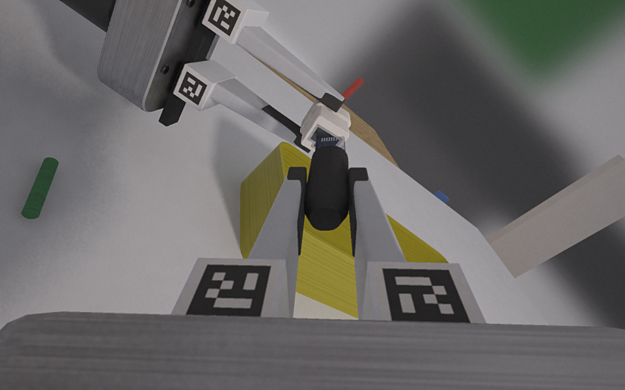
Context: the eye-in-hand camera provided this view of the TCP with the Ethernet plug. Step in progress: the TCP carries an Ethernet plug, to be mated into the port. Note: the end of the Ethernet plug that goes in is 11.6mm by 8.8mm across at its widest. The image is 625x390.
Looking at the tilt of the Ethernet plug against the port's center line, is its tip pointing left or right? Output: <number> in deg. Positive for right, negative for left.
2

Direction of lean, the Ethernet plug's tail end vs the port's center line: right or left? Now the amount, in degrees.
2° left

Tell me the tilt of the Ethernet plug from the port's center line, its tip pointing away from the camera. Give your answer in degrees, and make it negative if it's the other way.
-2

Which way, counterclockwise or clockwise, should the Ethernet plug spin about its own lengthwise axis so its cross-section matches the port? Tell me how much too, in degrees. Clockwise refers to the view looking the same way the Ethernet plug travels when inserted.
39° clockwise

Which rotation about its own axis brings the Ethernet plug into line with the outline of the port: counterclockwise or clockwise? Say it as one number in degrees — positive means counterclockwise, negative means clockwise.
-39

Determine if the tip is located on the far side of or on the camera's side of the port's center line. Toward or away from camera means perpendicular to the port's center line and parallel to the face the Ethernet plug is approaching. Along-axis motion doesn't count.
camera's side

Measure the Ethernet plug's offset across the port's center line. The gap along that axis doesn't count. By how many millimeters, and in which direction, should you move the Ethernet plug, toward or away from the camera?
5.4 mm away from the camera

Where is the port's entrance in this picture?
(324, 139)

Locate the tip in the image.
(331, 144)

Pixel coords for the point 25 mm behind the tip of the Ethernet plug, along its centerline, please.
(329, 173)

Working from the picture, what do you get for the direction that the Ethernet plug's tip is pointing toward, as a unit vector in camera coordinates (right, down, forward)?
[0.08, -0.55, 0.83]

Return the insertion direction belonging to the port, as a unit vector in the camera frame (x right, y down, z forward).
[0.04, -0.52, 0.86]

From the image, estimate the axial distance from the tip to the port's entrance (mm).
18.7

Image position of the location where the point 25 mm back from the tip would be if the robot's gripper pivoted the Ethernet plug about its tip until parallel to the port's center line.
(331, 170)

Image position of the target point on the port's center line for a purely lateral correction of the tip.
(324, 155)

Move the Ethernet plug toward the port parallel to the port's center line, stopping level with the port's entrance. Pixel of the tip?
(331, 128)
